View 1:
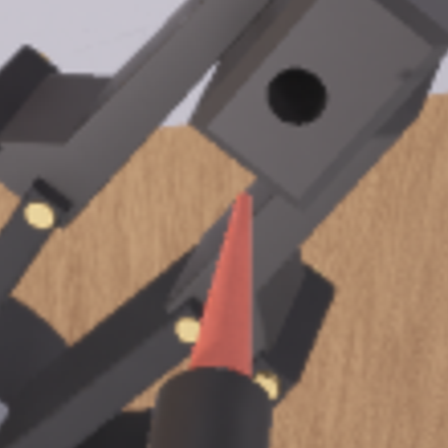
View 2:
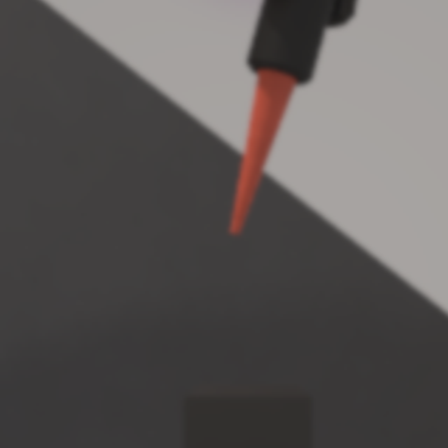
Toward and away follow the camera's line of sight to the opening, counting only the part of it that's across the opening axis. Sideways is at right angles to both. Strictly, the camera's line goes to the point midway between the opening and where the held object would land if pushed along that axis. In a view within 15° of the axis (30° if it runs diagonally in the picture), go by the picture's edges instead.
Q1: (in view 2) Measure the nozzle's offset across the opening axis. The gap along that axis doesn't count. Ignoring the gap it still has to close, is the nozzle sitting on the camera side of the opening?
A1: Yes
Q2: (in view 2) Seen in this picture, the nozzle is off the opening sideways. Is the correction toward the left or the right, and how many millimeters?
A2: Toward the right, 0.9 mm
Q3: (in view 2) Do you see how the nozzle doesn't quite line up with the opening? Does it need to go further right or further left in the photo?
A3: It needs to go further right.
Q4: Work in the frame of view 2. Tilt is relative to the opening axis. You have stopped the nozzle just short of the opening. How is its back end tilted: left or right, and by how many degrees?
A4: Right, 15°
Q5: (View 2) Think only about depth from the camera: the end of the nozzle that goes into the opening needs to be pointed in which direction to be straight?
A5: Toward the camera
